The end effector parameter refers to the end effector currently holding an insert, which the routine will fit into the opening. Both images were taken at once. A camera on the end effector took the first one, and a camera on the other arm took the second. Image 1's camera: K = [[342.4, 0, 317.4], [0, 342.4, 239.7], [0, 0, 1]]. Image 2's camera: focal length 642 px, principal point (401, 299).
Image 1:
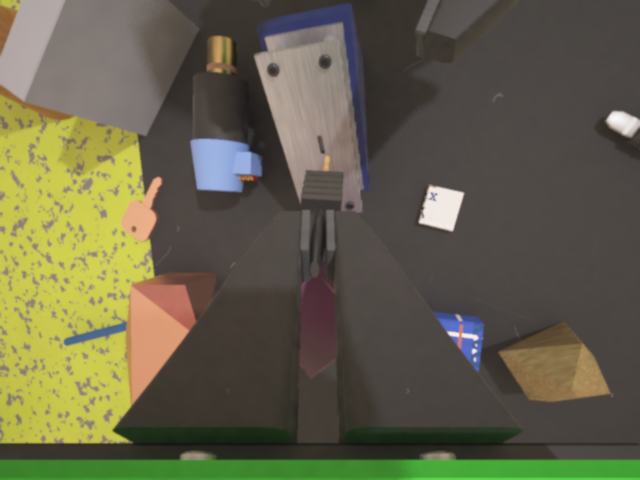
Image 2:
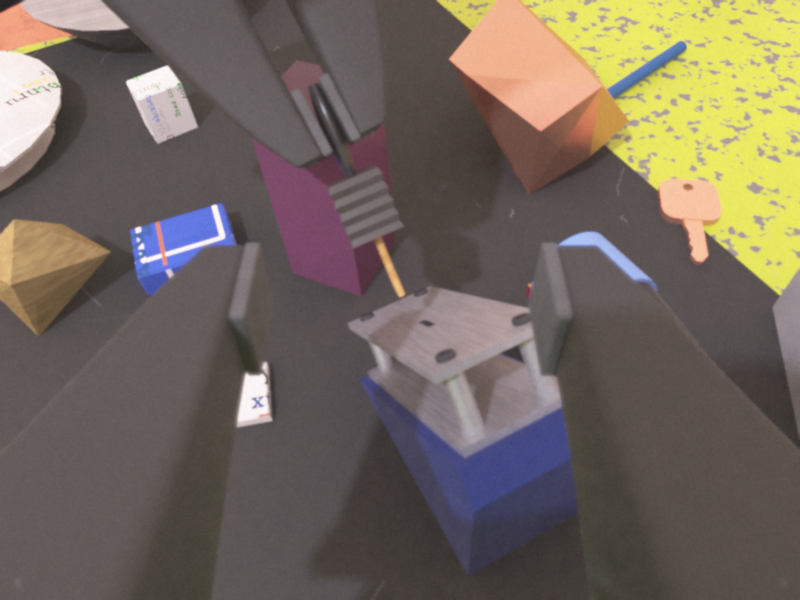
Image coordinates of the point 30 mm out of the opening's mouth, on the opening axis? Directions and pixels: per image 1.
(312, 192)
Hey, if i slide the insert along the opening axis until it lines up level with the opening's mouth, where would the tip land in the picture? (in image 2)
(413, 325)
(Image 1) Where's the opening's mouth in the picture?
(321, 144)
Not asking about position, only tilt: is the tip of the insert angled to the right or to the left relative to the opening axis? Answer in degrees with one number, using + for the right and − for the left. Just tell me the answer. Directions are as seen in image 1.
-1
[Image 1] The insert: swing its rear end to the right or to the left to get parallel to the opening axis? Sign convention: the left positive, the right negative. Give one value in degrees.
1
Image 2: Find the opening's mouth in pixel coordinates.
(426, 323)
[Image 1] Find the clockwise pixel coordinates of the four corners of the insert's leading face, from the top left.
(325, 155), (329, 156), (328, 173), (324, 173)
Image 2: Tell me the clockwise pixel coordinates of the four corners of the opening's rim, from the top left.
(417, 322), (424, 319), (436, 323), (429, 327)
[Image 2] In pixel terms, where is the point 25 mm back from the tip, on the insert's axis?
(362, 203)
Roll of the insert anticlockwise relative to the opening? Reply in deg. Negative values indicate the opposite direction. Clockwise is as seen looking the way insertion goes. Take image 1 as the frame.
-11
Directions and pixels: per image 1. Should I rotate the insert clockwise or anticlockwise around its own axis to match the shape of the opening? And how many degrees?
anticlockwise, 11 degrees
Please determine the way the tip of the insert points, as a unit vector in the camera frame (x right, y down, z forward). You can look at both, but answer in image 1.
[0.08, -0.71, 0.70]
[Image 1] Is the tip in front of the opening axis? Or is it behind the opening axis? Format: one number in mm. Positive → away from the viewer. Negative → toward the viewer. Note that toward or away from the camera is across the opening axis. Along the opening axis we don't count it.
2.3
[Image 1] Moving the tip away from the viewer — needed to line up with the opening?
no
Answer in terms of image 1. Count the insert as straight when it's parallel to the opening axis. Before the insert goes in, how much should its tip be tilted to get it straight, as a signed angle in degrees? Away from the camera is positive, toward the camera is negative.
-4°
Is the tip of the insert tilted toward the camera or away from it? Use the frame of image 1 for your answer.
away
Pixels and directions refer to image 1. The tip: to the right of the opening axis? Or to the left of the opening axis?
right
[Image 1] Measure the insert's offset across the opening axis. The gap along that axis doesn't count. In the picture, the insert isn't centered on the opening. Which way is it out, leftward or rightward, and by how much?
Rightward, 3.7 mm
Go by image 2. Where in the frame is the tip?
(400, 292)
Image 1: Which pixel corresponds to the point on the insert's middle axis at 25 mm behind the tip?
(322, 203)
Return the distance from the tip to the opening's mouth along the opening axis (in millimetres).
9.6 mm
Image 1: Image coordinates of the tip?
(327, 164)
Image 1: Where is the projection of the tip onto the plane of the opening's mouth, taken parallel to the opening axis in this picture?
(329, 151)
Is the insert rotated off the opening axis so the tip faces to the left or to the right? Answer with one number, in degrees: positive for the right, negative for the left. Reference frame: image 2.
2
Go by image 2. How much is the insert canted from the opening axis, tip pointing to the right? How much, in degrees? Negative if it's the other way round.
2
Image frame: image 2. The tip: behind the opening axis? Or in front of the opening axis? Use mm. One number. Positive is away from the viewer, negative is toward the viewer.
2.6
